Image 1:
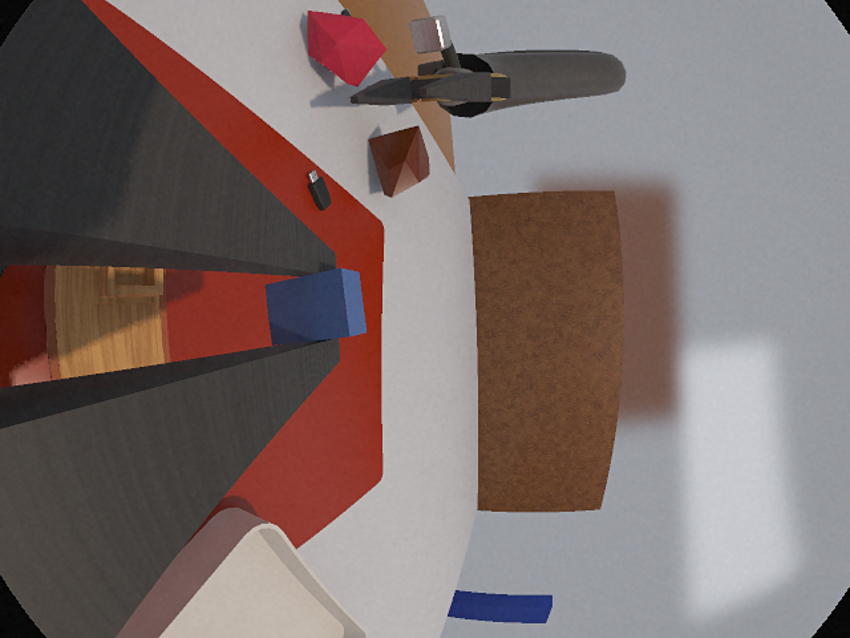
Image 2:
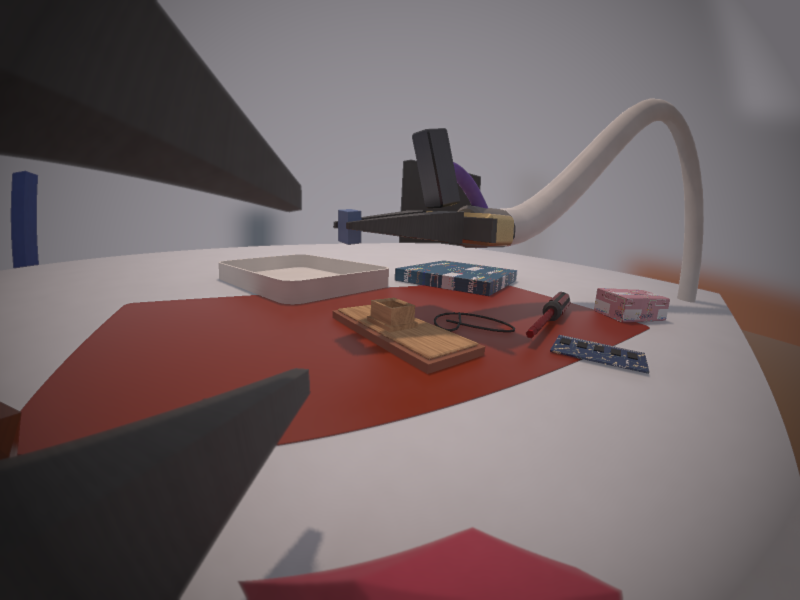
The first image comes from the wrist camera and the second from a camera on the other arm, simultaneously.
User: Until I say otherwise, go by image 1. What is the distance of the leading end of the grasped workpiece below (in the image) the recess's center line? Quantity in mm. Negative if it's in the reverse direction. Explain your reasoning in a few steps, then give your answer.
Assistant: Leading end at (279, 314), recess at (137, 251)
Gap along the axis ≈ 42.4 mm
Pushed straight in, it lands at (198, 317)
Its miss has a component of 77.3 px toward the bottom of the picture
Scale that way ≈ 3.03 px/mm
Offset = 77.3 / 3.03 = 25.5 mm
Answer: 25.5
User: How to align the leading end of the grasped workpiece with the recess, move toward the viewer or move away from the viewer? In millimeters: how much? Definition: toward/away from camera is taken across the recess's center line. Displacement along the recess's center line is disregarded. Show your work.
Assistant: Image 1: leading end at (279, 314), recess at (137, 251)
Image 2: leading end at (349, 242), recess at (392, 302)
Let g be the gap along the axis, d the offset away from image 1's camera, and s the offset downward in image 1
s ≈ 25.5 mm
In image 1 it looks 28.4 mm out along the axis: 0.39 g + 0.88 d - 0.27 s = 28.4
In image 2 it looks 41.7 mm out along the axis: 0.97 g - 0.18 d + 0.17 s = 41.7
Solving: g = 42.5 mm, d = 21.3 mm
Answer: 21.3 mm toward
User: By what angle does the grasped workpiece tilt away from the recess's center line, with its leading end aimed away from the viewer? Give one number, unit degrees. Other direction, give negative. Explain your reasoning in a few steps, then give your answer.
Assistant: If it were straight, the grasped workpiece would be seen about 47° from end-on
It's seen about 53° from end-on
Its rear end leans 53 - 47 = 6° away from the viewer, so its leading end points toward the viewer
Answer: -6
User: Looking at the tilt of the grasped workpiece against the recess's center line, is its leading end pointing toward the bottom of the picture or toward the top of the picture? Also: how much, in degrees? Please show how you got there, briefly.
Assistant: Leading end at (279, 314)
20 mm back along its center line: (343, 304)
If it were straight, that would be at (339, 312)
The difference has a component of 6.3 px toward the top of the picture
At about 4.07 px/mm, that's 6.3 / 4.07 = 1.5 mm
Its rear end leans asin(1.5 / 20) = 4° that way, so its leading end points toward the bottom of the picture
Answer: 4° down
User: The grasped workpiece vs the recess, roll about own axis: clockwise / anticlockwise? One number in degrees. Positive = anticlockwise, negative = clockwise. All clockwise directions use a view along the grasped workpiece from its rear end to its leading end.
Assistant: 0
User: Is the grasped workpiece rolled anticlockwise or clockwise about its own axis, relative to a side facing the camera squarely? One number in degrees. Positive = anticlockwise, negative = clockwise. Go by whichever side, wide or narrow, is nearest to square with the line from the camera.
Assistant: -4
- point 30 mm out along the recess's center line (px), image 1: (178, 231)
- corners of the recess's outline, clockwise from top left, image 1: (120, 216), (159, 222), (155, 285), (115, 284)
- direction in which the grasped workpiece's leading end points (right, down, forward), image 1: [-0.98, 0.13, 0.18]
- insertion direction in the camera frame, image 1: [-0.96, 0.03, 0.27]
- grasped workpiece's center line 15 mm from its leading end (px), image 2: (349, 221)
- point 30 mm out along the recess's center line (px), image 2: (394, 261)
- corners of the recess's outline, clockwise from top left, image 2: (376, 300), (393, 298), (409, 304), (392, 307)
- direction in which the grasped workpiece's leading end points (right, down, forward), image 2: [-0.03, 0.94, 0.35]
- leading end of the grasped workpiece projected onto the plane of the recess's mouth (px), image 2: (348, 299)
